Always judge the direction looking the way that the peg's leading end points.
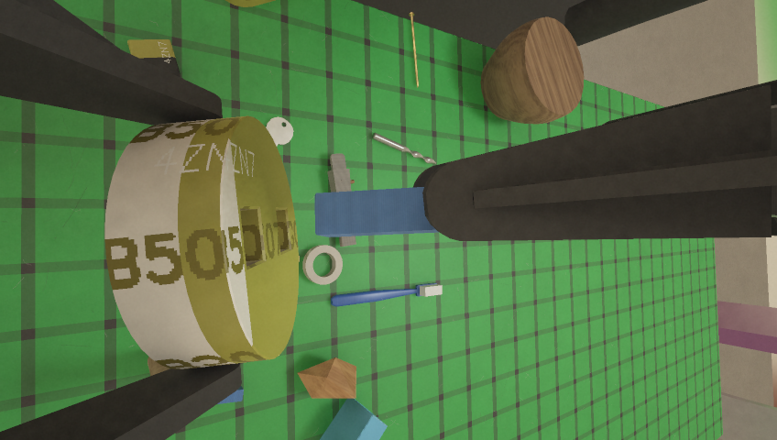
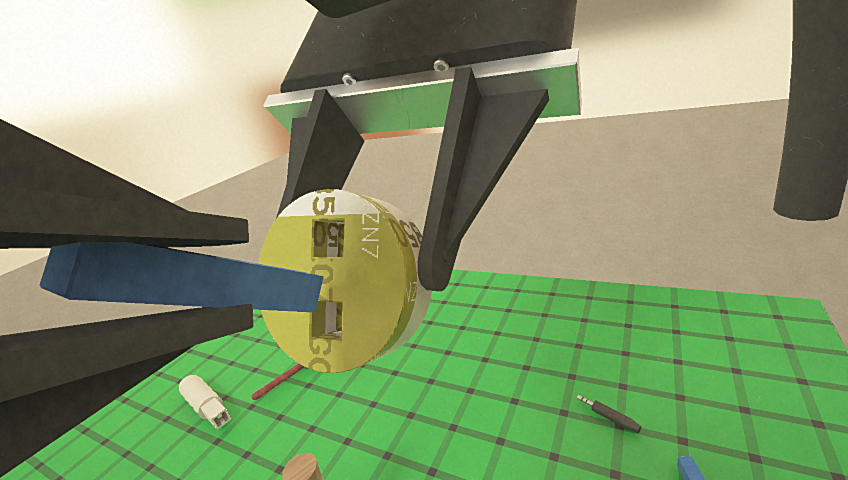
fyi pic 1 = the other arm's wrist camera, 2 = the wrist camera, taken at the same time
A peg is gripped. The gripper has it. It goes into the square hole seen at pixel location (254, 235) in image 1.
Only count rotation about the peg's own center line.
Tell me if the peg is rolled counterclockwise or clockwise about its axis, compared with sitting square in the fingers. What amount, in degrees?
Clockwise, 12°
